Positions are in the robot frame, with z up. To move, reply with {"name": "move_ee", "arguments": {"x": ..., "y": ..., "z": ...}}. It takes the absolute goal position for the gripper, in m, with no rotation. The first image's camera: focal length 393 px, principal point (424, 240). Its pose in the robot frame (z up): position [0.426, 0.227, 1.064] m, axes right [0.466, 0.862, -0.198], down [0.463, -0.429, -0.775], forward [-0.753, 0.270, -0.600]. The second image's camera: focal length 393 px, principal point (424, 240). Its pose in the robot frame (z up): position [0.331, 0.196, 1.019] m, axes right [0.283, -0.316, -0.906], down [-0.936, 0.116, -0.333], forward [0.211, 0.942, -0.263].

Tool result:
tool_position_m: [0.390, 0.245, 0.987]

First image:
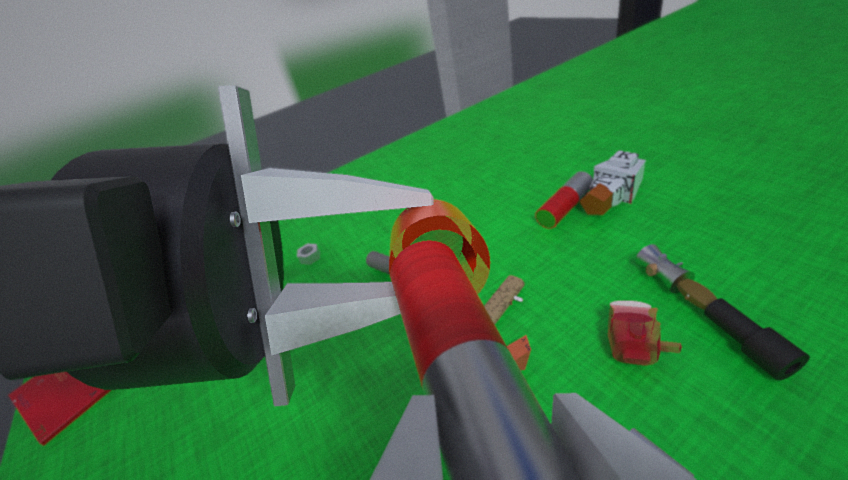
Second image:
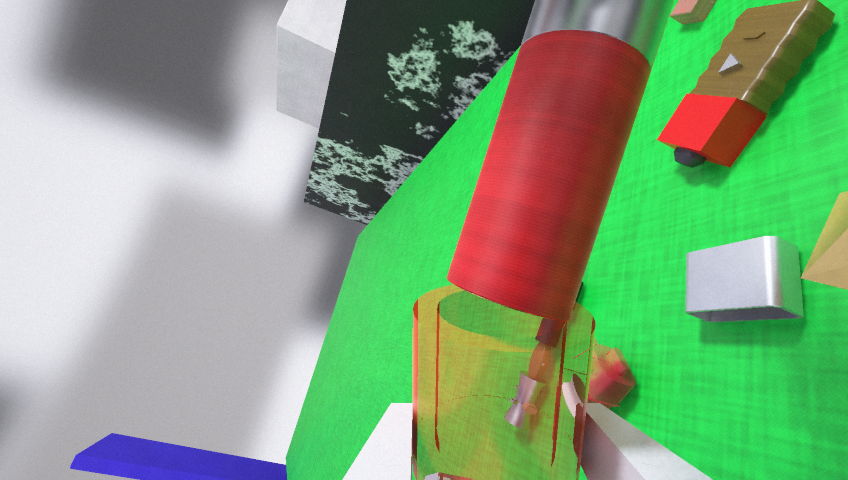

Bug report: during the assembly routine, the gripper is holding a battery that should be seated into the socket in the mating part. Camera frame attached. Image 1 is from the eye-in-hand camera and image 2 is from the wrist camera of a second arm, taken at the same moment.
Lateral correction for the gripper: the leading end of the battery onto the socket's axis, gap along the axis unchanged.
{"name": "move_ee", "arguments": {"x": 0.392, "y": 0.250, "z": 0.986}}
